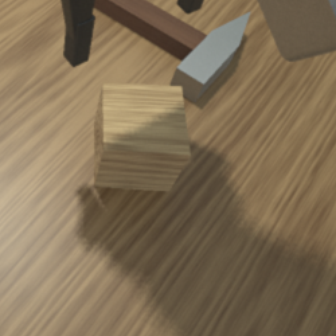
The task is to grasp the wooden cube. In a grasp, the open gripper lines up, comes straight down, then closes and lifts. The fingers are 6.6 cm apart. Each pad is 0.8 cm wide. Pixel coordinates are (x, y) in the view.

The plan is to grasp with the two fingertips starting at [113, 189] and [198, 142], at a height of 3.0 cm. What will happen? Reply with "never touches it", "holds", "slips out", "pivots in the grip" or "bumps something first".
slips out
